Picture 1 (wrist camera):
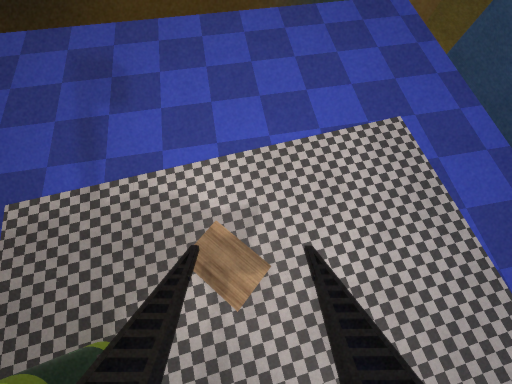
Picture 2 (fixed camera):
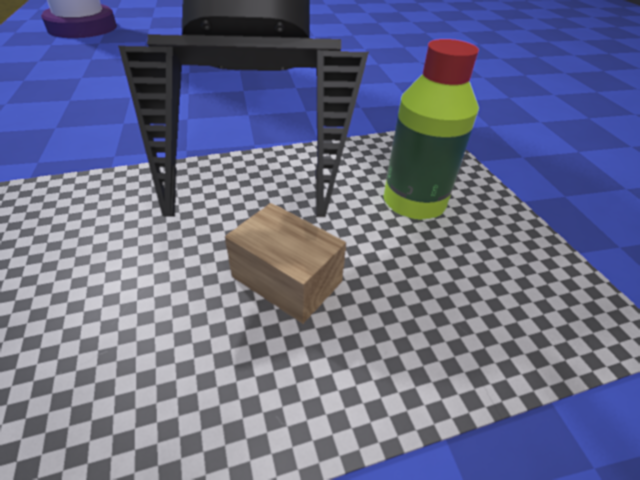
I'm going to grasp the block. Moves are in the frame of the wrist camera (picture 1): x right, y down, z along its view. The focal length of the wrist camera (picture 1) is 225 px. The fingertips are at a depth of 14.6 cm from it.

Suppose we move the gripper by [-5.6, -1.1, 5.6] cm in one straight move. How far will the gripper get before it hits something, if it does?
About 5.3 cm
